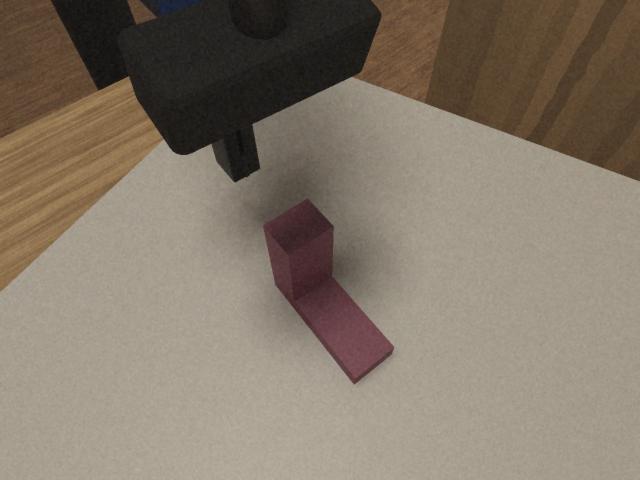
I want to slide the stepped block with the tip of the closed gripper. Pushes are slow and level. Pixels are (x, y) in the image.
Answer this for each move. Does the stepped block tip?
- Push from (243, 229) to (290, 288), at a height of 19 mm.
No
